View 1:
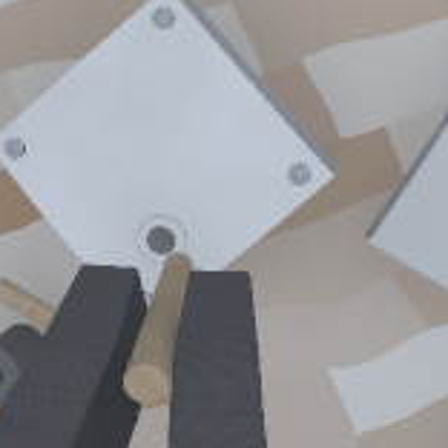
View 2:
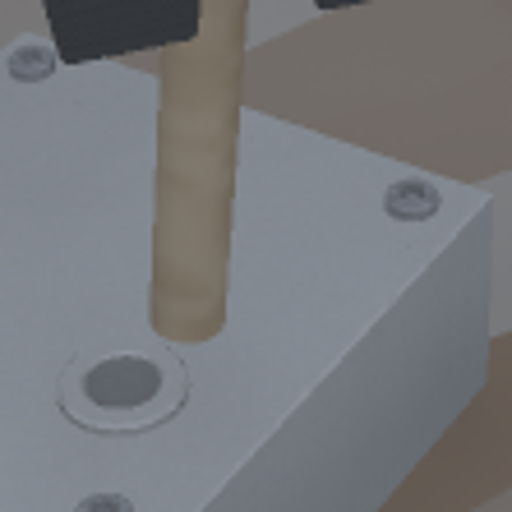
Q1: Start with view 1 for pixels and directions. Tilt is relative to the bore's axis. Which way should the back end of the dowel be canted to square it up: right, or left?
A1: It should be canted left.
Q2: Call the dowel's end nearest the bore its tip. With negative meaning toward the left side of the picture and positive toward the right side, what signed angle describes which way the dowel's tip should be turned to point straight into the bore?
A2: +7°
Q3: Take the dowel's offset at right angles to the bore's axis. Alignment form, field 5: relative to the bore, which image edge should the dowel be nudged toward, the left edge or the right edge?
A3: Left edge
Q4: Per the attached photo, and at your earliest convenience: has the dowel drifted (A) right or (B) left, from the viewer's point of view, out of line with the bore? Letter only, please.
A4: A
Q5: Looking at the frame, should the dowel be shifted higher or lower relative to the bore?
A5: Higher
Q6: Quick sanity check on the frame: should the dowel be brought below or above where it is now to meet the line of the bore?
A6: Above
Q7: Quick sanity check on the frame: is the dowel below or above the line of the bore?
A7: Below
